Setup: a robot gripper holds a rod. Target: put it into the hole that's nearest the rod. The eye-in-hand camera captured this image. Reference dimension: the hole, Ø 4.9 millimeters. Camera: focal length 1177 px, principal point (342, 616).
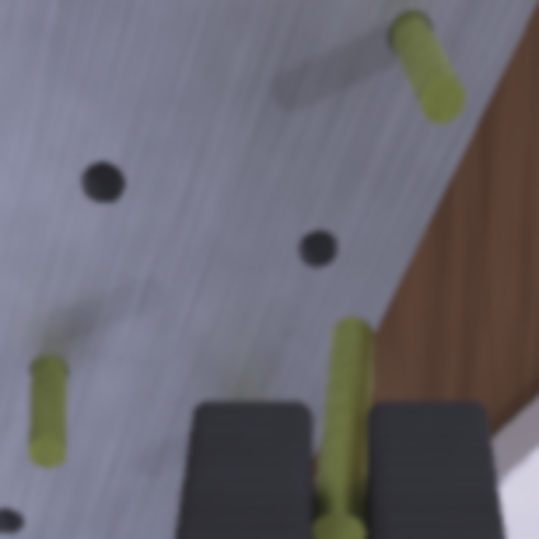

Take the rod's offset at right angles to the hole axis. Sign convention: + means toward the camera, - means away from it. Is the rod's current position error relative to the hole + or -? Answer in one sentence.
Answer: The error is +.
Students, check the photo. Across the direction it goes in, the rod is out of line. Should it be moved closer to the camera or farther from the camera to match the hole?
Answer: Farther
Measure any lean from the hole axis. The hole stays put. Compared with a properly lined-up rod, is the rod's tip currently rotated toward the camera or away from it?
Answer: The tip is rotated 4.4° away from the camera.
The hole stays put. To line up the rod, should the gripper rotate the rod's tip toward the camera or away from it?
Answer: Rotate the tip 4.4° toward the camera.
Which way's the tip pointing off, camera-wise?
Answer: Away from the camera.
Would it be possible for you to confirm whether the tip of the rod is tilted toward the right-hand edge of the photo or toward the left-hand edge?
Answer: It is tilted toward the right-hand edge.
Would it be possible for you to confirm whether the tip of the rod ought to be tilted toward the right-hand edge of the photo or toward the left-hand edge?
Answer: It ought to be tilted toward the left-hand edge.
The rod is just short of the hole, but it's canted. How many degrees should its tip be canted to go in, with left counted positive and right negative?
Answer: +10.8°
